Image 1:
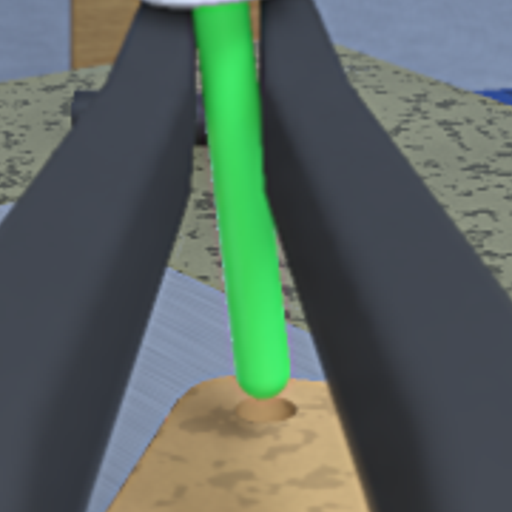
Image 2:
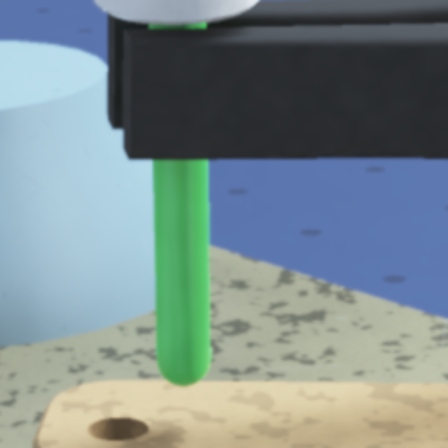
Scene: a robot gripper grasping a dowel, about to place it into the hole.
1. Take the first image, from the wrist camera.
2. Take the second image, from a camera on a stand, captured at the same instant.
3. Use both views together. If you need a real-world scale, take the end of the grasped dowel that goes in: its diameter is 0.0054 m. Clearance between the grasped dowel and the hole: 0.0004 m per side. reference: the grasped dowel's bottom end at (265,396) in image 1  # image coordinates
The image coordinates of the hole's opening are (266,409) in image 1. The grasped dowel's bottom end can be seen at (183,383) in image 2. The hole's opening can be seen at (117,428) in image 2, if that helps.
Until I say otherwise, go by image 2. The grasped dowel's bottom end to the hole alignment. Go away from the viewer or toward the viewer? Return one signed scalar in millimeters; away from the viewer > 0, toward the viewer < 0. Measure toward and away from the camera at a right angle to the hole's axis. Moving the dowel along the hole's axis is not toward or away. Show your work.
Image 2: bottom at (183,383), hole at (117,428)
Image 1: bottom at (265,396), hole at (266,409)
Let g be the gap along the axis, d the offset away from image 2's camera, and s the offset to the right in image 2
s ≈ 6.8 mm
In image 2 it looks 4.3 mm out along the axis: 0.92 g + 0.38 d - 0.01 s = 4.3
In image 1 it looks -0.1 mm across the axis (right is positive): 0.99 d - 0.11 s = -0.1
Solving: g = 4.5 mm, d = 0.7 mm
Answer: -0.7
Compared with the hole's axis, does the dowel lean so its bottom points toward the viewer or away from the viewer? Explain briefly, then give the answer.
Bottom at (183,383)
30 mm back along its center line: (178,102)
If it were straight, that would be at (174,92)
The difference has a component of 8.3 px toward the viewer
At about 2.55 px/mm, that's 8.3 / 2.55 = 3.3 mm
Its top leans asin(3.3 / 30) = 6° that way, so its bottom points away from the viewer
Answer: Away
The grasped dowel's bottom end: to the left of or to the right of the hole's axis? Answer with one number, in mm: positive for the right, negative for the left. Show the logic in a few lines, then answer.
Bottom at (183,383), hole at (117,428)
Gap along the axis ≈ 4.4 mm
Pushed straight in, it lands at (185,424)
Its miss has a component of 67.3 px to the right
Scale that way ≈ 9.95 px/mm
Offset = 67.3 / 9.95 = 6.8 mm
Answer: +6.8
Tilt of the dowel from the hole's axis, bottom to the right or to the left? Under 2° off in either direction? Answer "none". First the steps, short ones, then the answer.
Bottom at (183,383)
30 mm back along its center line: (178,102)
If it were straight, that would be at (174,92)
The difference has a component of 3.7 px to the right
At about 10.45 px/mm, that's 3.7 / 10.45 = 0.4 mm
Its top leans asin(0.4 / 30) = 1° that way, so its bottom points to the left
Answer: none
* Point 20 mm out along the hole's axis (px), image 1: (266,215)
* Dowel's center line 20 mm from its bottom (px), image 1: (242,195)
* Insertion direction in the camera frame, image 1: [0.00, 0.99, 0.12]
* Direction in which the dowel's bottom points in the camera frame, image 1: [0.11, 0.99, 0.12]
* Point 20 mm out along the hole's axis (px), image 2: (110,239)
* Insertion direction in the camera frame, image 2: [0.05, 0.96, 0.27]
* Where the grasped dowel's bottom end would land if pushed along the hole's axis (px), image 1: (265,440)
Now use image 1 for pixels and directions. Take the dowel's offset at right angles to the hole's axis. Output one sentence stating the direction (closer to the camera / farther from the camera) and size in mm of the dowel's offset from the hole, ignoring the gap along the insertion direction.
The dowel is 6.8 mm closer to the camera.
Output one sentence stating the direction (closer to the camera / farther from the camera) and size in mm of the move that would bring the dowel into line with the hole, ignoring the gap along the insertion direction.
Move it 6.8 mm farther from the camera.
